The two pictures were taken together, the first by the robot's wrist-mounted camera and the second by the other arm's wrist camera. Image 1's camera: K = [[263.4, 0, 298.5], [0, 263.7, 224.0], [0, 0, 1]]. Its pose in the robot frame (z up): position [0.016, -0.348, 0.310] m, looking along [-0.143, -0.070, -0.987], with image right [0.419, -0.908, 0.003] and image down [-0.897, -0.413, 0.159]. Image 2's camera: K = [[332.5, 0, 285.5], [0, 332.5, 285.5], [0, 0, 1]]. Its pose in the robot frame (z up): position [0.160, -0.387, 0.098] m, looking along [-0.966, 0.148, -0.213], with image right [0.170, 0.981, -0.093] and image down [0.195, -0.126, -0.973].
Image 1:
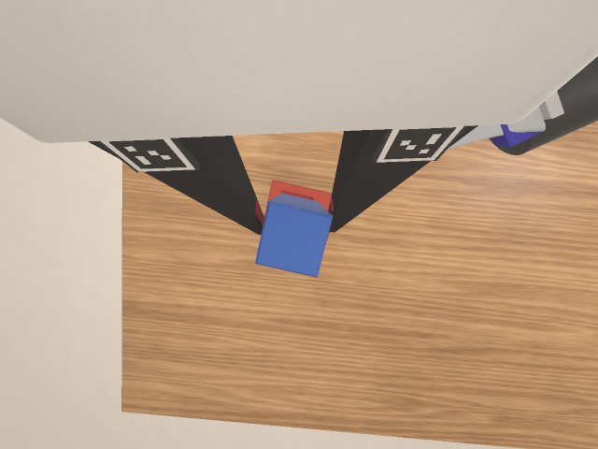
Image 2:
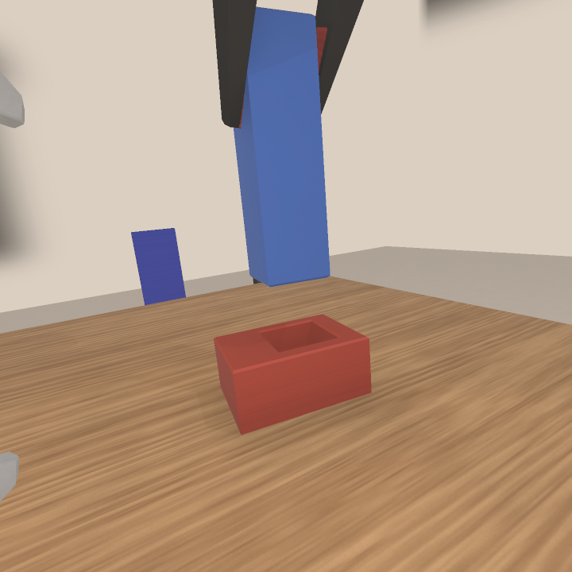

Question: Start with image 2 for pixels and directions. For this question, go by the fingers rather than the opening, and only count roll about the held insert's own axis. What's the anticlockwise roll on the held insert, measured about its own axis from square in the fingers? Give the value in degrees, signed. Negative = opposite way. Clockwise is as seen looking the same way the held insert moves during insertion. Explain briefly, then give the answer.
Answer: Across its tip, its midline runs from [260, 281] to [313, 273]
Square in the fingers, that would run from [264, 283] to [309, 272]
So it's rolled about 15° clockwise
Final answer: -15
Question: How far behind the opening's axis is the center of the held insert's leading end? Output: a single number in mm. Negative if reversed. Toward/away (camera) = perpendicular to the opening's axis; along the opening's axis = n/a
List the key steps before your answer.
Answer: Tip at [288, 277], opening at [297, 333]
Gap along the axis ≈ 32.5 mm
Pushed straight in, it lands at [293, 334]
Its miss has a component of 0.6 px toward the viewer
Scale that way ≈ 0.64 px/mm
Offset = 0.6 / 0.64 = 0.9 mm
Final answer: -0.9
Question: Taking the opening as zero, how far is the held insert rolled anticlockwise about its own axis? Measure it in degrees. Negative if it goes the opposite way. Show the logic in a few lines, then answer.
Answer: Across its tip, its midline runs from [260, 281] to [313, 273]
Matched to the opening, that would run from [260, 281] to [313, 273]
So it's rolled about 0°
Final answer: 0
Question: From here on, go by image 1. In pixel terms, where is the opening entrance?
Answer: [294, 210]
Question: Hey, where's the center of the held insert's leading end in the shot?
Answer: [295, 214]
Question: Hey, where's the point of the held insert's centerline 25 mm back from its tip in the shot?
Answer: [295, 217]
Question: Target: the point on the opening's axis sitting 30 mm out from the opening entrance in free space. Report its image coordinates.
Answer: [293, 213]
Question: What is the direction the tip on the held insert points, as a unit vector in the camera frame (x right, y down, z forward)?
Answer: [0.00, -0.15, 0.99]
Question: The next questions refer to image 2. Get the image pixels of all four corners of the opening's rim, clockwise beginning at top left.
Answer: [259, 331], [311, 320], [339, 336], [279, 351]
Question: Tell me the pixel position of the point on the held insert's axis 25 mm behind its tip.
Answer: [284, 230]
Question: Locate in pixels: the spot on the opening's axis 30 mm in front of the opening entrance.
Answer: [292, 281]
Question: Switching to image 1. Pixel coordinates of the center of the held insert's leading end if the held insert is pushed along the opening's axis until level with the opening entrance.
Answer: [296, 210]
